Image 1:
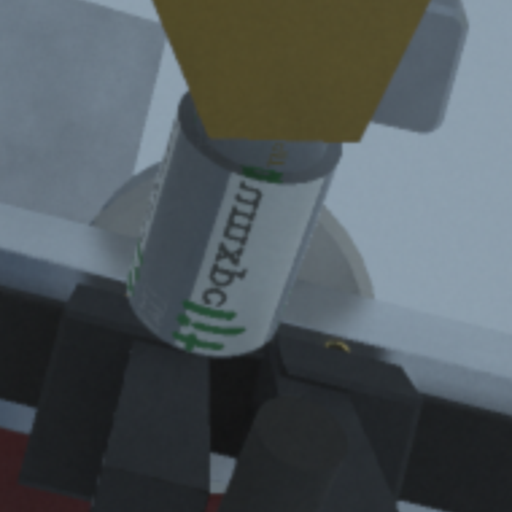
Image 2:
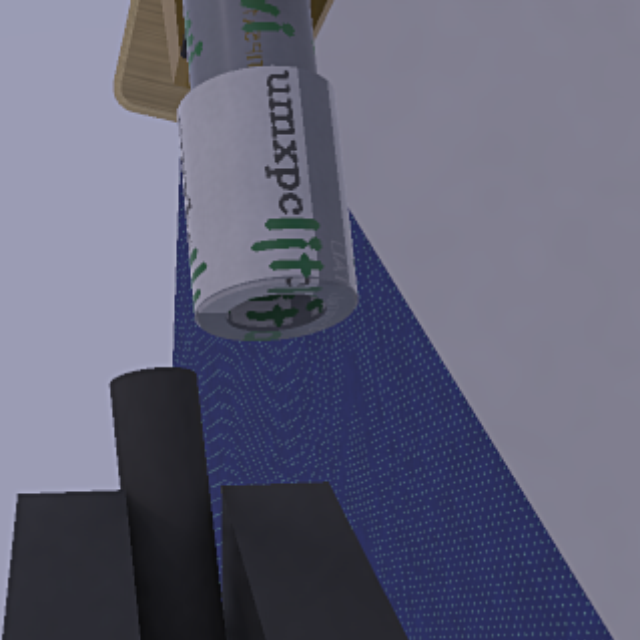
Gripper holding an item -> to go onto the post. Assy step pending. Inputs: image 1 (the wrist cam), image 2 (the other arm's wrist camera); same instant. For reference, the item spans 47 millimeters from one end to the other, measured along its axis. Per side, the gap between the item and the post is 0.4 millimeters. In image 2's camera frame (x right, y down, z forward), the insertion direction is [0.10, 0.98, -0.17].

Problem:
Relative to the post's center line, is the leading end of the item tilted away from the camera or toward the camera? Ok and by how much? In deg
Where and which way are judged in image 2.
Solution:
3 deg toward

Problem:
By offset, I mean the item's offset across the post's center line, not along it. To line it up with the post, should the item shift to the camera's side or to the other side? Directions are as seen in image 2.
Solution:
the other side

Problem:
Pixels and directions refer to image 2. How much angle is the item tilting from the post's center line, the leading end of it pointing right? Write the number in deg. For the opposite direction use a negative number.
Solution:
-1

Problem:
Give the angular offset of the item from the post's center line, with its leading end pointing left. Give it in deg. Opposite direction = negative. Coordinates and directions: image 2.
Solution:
1
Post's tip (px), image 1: (301, 432)
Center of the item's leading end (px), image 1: (203, 299)
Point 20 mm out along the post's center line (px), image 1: (371, 271)
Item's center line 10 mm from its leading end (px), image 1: (228, 224)
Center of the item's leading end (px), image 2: (276, 313)
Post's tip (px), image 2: (153, 380)
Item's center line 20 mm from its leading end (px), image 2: (258, 125)
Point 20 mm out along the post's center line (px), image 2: (133, 199)
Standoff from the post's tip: 2.2 mm
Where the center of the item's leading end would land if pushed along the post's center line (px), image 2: (279, 334)
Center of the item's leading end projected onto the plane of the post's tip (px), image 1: (197, 315)
